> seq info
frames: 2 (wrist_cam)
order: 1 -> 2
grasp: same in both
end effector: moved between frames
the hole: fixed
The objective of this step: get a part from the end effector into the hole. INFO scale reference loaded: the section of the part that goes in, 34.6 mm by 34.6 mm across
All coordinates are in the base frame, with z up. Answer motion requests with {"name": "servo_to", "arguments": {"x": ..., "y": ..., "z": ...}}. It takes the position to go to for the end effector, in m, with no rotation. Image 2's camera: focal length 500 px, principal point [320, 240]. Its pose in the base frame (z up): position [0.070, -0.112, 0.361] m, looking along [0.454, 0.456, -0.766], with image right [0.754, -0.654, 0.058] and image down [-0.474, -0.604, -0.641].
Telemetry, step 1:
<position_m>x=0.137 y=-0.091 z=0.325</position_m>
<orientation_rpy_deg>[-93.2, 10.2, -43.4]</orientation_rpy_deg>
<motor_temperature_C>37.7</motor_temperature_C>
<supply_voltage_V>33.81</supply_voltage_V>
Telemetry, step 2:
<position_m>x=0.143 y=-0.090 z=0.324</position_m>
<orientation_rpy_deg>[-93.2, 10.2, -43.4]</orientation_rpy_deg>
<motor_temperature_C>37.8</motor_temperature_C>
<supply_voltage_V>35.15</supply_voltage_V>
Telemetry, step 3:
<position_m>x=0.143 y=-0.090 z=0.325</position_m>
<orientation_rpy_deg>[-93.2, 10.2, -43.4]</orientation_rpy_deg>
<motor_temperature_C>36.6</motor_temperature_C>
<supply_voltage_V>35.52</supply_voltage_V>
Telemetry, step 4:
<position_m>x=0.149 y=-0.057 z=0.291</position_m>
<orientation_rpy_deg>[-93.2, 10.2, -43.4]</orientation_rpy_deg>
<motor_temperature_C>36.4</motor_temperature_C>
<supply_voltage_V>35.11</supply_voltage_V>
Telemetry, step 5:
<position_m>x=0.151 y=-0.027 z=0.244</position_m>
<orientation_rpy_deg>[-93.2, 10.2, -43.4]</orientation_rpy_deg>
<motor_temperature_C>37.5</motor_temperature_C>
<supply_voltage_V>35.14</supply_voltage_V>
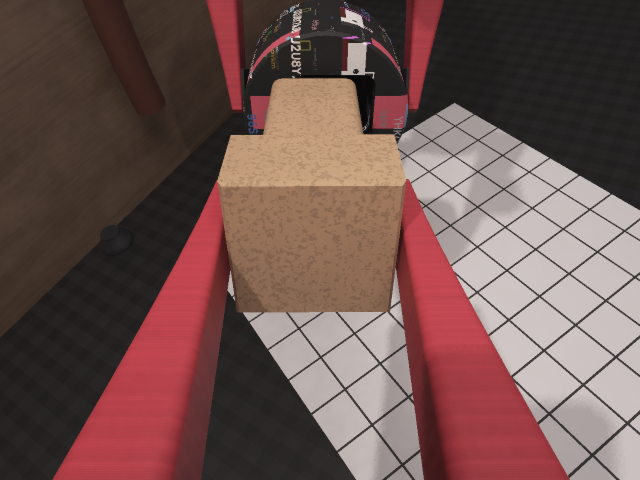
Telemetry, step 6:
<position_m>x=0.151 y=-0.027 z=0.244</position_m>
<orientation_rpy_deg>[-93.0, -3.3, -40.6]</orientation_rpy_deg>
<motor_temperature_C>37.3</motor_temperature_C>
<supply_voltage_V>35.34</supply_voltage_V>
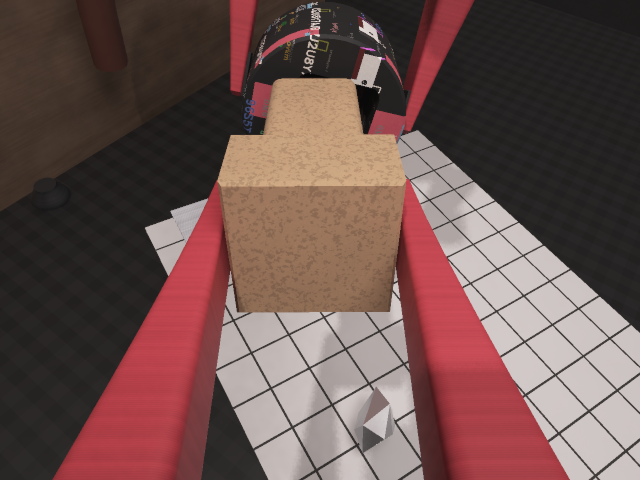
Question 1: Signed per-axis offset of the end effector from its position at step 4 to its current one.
x=0.002 y=0.030 z=-0.047

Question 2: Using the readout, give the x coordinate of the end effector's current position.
0.151

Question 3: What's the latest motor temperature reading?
37.3 C
